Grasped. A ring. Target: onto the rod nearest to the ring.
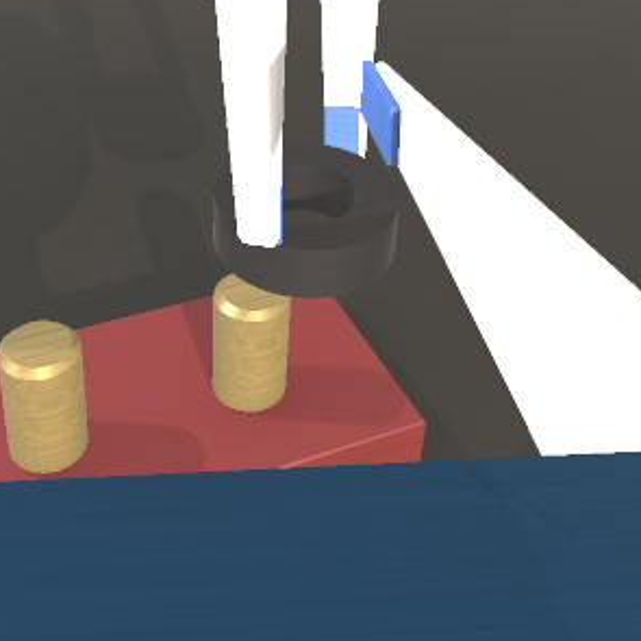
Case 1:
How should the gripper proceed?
Move the ring 12 mm left and 13 mm to the far side. Then guide it straight on.
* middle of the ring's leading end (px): (303, 239)
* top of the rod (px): (252, 289)
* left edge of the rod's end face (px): (221, 287)
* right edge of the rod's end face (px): (283, 291)
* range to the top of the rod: 26.8 cm
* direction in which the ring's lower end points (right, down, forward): [-0.02, 0.87, 0.50]
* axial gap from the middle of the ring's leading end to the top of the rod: 27 mm
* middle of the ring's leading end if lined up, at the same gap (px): (255, 203)
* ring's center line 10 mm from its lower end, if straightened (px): (305, 204)
